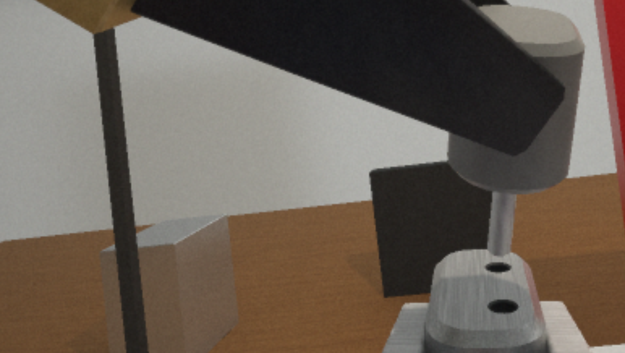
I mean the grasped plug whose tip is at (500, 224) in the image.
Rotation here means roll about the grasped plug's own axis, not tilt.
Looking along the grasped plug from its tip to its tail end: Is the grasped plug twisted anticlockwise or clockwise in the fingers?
anticlockwise

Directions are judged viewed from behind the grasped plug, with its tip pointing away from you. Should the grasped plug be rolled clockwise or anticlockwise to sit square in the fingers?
anticlockwise

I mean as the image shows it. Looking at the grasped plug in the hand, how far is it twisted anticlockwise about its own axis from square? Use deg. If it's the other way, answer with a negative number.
-4

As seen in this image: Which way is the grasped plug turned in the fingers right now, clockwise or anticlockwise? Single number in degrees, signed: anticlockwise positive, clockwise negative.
-4
